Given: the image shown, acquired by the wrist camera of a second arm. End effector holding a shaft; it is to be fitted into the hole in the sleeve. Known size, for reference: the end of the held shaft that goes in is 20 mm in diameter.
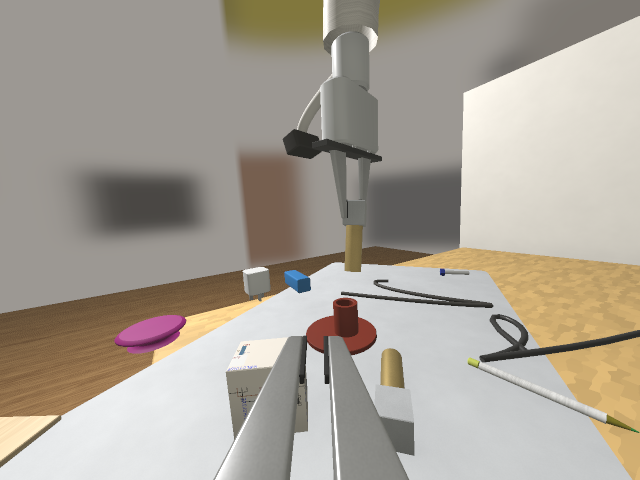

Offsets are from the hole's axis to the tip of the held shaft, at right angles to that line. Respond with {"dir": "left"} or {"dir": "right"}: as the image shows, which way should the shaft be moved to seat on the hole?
{"dir": "left"}

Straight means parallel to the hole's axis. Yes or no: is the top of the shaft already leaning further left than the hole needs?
no

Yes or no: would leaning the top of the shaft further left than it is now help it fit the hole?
yes

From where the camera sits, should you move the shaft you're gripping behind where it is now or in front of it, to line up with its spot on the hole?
Behind

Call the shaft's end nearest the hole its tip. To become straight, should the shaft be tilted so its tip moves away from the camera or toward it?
It should be tilted so its tip moves away from the camera.

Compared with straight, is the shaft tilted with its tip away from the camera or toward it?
It's tilted with its tip toward the camera.

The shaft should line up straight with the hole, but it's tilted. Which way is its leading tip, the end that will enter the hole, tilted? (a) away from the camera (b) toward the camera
b
